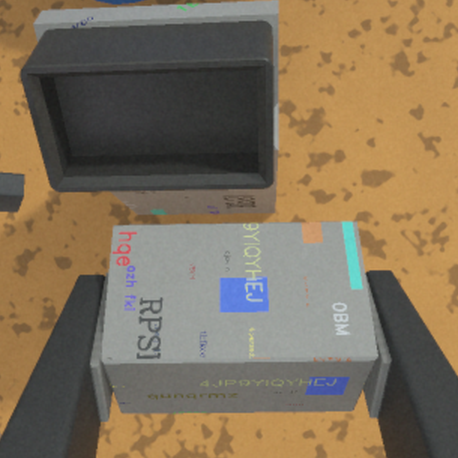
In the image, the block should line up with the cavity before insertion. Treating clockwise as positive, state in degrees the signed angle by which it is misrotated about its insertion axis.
+3°
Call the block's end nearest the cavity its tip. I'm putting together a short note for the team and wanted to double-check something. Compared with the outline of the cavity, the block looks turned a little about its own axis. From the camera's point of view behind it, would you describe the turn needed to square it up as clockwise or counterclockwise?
Counterclockwise
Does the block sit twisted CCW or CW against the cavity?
It sits twisted 3° CW.
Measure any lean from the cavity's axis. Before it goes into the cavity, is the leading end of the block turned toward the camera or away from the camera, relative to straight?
toward
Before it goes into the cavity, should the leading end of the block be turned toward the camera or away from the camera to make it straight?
away
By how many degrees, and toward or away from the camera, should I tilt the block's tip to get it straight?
15 degrees, away from the camera.
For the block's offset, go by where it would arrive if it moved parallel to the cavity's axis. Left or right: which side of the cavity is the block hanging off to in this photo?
right
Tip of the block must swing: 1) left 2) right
2
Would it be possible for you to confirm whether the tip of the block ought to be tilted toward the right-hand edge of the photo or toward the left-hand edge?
It ought to be tilted toward the right-hand edge.
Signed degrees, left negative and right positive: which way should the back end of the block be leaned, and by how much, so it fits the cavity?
-6°
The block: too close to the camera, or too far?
Too far
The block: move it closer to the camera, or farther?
Closer
